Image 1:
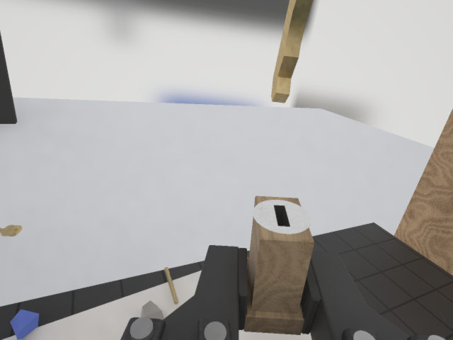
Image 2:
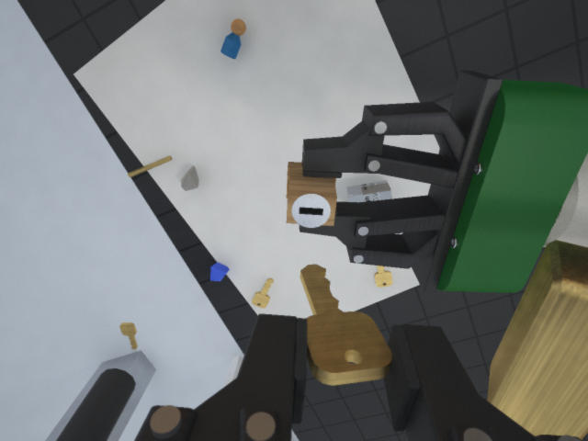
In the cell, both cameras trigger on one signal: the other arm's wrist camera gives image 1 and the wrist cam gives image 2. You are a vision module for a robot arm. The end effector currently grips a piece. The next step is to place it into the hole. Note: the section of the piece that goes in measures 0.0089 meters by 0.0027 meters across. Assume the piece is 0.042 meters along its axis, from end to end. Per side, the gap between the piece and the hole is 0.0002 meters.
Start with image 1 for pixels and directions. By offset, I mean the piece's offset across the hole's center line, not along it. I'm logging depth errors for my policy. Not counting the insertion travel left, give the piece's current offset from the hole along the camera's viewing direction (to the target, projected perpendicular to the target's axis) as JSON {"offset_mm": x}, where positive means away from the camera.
{"offset_mm": -1.4}
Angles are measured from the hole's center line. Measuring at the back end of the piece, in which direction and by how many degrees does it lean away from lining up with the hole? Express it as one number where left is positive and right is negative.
-6.6°
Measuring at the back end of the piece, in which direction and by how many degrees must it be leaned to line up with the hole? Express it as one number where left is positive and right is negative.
+6.6°
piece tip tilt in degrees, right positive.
-6.6
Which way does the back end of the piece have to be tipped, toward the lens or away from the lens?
Away from the lens
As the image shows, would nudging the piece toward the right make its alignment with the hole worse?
No
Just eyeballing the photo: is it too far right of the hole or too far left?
It's too far left.
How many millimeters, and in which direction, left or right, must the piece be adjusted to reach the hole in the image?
4.5 mm, right
